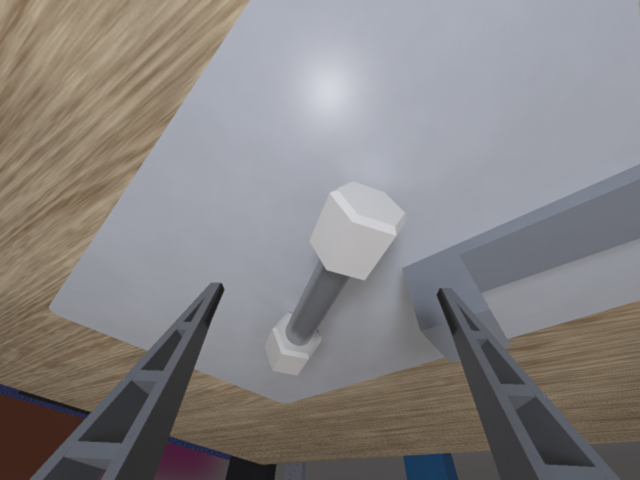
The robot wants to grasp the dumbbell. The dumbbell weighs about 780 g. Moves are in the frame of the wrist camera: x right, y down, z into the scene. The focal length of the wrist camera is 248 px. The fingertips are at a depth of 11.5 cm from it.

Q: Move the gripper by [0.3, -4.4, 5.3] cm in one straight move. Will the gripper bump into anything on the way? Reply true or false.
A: true

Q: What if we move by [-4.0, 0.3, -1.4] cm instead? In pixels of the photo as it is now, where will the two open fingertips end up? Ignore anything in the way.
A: [114, 300] and [354, 306]

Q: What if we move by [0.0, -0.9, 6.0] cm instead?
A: [256, 257] and [396, 260]
